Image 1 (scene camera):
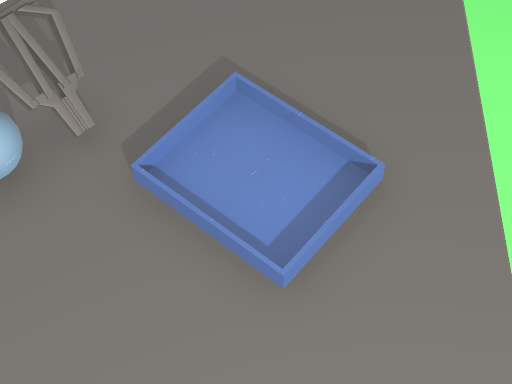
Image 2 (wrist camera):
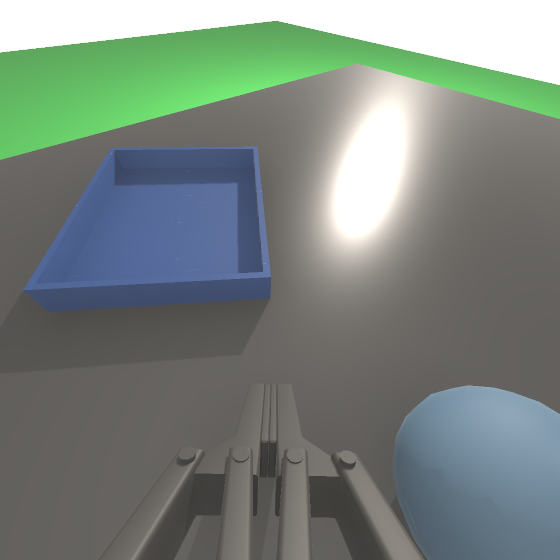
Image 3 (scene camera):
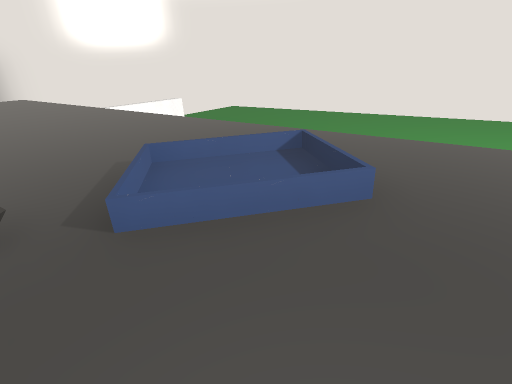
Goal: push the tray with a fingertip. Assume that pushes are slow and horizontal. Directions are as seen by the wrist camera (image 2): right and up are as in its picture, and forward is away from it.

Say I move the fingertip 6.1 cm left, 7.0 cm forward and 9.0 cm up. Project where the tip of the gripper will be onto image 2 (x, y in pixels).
(186, 224)

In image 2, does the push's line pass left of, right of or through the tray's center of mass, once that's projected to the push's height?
Through it

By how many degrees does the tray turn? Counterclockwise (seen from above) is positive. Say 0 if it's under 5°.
0
